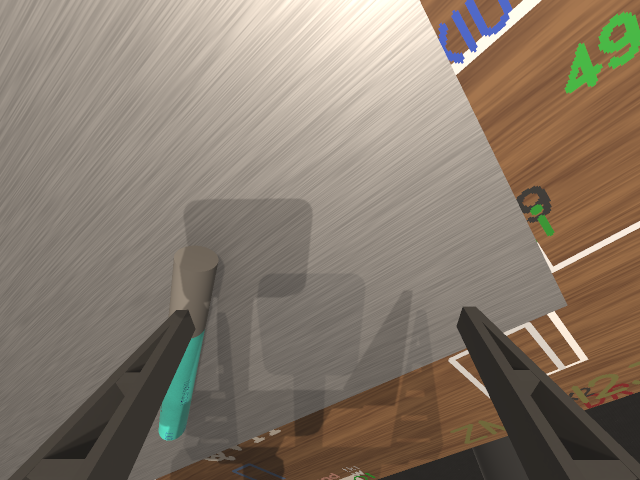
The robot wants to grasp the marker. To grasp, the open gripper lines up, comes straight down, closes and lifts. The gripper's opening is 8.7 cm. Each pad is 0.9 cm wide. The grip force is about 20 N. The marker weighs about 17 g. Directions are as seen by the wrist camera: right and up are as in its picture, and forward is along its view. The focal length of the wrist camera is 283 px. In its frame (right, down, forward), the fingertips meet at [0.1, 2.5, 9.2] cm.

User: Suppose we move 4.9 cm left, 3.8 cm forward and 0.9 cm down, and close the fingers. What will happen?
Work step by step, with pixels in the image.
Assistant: Open fingertips: [123, 316] and [310, 313]
Their height above the table: 0.6 cm
Way in: clear.
The fingers overlap it by 1.0 cm from their tips.
Width at the pads: 2.1 cm
Once gripped, the pads press on it head-on.
Weight: about 17 g
Center of mass: [182, 361], 3.3 cm horizontally from the middle of where it's gripped
The pads can hold that.
Answer: It's held firmly, and lifts cleanly.
